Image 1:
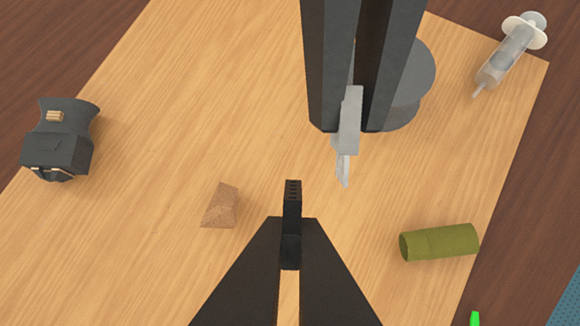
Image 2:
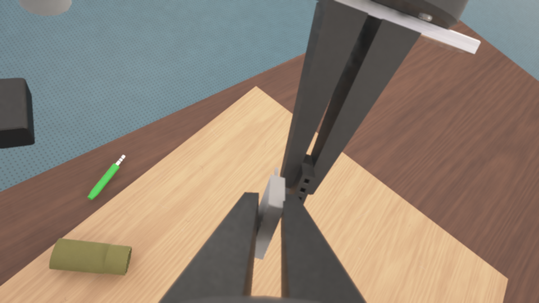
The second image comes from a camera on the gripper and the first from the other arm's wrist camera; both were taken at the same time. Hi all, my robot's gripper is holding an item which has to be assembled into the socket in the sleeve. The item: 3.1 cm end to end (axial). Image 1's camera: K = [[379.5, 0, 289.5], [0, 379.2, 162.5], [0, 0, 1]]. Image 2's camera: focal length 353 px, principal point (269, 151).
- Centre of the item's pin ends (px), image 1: (340, 180)
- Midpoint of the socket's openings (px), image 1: (293, 188)
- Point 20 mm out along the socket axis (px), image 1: (295, 133)
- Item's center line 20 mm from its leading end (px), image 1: (344, 121)
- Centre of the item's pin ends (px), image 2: (269, 187)
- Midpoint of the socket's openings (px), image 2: (298, 199)
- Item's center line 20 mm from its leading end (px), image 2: (267, 214)
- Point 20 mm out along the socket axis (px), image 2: (301, 224)
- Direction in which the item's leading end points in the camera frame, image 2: [0.04, -0.46, 0.89]
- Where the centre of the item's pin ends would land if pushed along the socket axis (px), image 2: (269, 181)
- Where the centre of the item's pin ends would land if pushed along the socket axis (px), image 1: (339, 194)
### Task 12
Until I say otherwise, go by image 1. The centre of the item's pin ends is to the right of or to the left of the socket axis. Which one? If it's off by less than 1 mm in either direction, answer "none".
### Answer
Right
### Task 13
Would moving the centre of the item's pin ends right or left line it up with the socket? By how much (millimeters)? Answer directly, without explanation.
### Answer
Left, 16 mm
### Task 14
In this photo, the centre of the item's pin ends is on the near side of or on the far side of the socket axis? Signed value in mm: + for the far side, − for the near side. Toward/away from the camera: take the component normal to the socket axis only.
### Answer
-3
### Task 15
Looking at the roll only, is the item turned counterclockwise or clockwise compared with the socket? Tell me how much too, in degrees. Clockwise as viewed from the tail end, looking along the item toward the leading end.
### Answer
Counterclockwise, 1°
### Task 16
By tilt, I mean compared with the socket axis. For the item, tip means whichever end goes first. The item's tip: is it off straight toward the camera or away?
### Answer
Toward, by 3°.
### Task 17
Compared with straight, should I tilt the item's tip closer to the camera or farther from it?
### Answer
Farther from the camera.
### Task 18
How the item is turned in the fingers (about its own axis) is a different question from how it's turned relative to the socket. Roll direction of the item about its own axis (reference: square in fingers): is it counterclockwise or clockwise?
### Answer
Clockwise
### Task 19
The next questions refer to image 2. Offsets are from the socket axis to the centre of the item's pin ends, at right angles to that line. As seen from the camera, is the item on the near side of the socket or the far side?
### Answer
near
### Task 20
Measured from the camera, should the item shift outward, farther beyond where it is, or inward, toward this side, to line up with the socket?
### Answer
Outward
